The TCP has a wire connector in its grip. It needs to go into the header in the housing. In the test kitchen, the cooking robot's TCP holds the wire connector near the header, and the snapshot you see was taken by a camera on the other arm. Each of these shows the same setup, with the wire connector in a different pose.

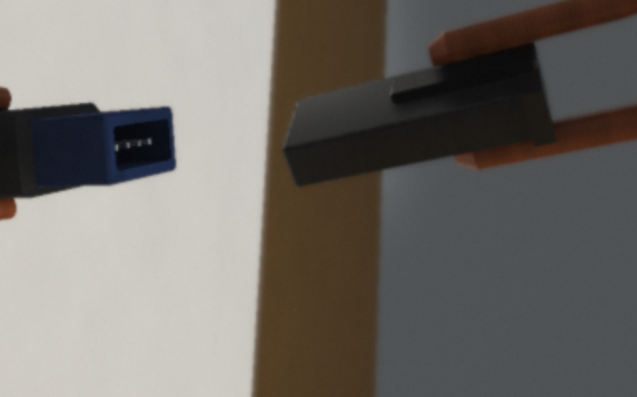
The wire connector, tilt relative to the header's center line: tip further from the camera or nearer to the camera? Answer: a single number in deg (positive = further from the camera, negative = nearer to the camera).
-7
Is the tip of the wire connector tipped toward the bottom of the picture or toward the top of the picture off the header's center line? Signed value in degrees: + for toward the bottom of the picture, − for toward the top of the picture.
10
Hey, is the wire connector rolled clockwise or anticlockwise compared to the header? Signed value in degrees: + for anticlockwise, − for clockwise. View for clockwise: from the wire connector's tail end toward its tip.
22
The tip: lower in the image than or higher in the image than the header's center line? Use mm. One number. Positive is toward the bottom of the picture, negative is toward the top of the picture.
0.8
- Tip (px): [296, 142]

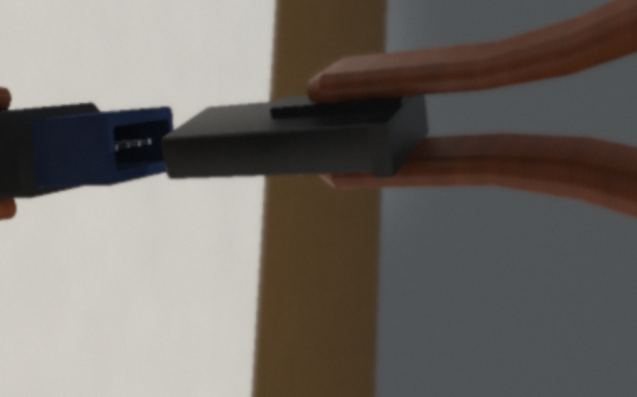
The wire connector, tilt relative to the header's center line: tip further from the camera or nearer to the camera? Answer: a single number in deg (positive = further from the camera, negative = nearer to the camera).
-1
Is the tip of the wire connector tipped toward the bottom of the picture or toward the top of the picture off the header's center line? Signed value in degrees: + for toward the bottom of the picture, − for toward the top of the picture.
0
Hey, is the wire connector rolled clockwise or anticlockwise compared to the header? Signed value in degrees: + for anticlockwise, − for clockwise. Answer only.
12
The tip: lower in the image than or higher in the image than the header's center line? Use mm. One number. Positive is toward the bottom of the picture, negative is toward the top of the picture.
0.1
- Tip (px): [187, 142]

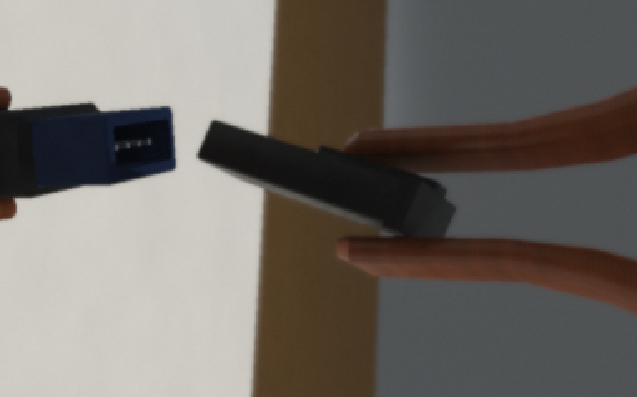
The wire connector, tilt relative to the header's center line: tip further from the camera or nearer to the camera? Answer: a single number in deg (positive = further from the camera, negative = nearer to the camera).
4
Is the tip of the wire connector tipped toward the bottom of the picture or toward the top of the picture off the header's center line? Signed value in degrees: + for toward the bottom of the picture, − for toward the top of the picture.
-20
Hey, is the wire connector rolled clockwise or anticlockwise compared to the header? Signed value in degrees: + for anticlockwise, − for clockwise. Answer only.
-18
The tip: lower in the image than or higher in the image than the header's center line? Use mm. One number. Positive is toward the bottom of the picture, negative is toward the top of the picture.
1.5
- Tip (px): [226, 150]

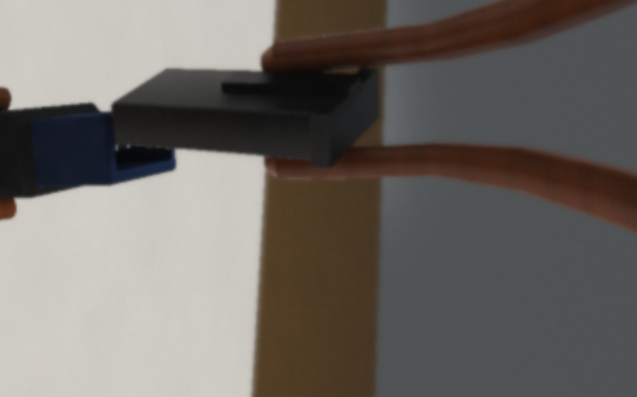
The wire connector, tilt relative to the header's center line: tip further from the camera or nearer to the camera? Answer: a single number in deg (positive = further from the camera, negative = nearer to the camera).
0
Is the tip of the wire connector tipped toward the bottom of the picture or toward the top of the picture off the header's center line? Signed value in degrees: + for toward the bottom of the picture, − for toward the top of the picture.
-7
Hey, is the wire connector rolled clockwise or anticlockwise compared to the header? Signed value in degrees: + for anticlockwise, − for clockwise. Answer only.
15
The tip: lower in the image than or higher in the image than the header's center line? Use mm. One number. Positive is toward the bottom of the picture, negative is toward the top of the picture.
-5.1
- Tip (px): [140, 104]

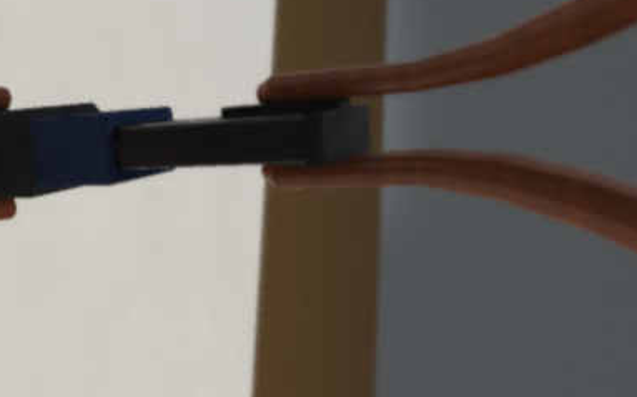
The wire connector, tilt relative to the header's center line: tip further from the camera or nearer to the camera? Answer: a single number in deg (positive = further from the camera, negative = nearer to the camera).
0
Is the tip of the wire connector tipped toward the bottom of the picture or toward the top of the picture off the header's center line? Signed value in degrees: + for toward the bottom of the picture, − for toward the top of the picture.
0
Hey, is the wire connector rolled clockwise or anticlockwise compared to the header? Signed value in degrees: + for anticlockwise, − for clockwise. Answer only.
0
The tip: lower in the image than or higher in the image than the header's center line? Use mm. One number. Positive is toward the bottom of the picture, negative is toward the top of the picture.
0.0
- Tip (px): [144, 144]

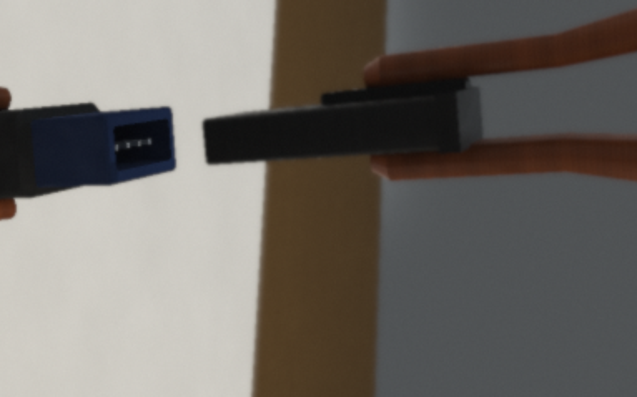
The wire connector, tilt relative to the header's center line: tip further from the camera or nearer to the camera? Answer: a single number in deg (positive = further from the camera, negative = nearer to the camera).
-5
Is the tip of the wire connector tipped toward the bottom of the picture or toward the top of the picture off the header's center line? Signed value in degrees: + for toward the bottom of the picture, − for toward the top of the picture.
2
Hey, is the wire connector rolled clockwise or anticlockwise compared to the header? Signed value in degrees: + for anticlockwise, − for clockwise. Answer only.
0
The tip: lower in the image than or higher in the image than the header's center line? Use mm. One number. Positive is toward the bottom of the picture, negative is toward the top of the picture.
-0.2
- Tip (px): [225, 137]

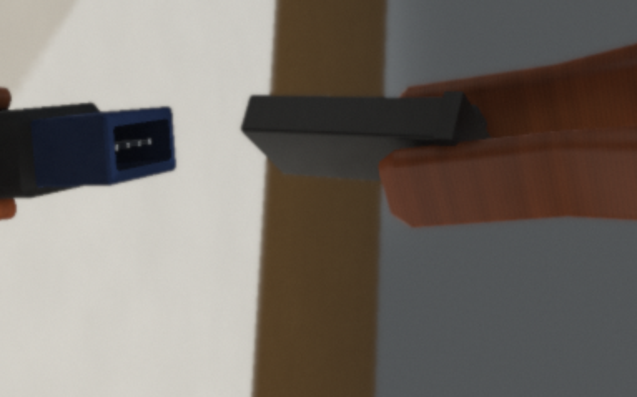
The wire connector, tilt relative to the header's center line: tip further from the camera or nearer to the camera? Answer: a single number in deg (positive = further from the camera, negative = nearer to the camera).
5
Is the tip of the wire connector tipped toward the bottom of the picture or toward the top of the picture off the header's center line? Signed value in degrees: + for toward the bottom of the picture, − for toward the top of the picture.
-6
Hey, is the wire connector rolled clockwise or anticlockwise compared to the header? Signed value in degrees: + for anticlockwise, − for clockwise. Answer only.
-30
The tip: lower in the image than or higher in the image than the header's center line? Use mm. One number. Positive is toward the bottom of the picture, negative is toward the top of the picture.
-0.2
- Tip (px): [266, 135]

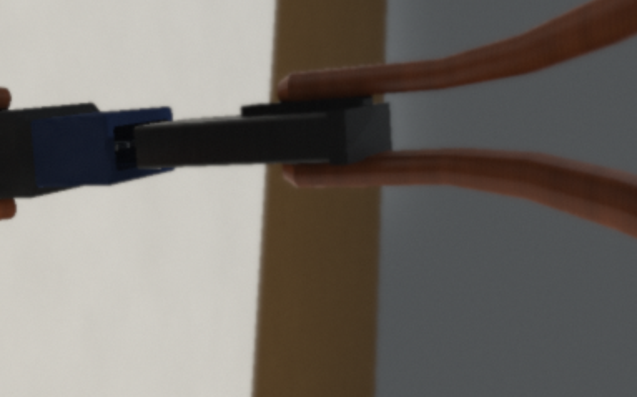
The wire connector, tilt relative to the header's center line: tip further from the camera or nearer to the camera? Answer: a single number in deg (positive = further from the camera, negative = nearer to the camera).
0
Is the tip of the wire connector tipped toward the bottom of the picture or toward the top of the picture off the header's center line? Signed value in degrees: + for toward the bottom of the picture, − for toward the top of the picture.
0
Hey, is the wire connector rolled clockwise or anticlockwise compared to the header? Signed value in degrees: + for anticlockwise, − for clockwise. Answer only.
0
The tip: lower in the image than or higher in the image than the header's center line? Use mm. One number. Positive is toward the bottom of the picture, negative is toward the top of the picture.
0.0
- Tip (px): [161, 142]
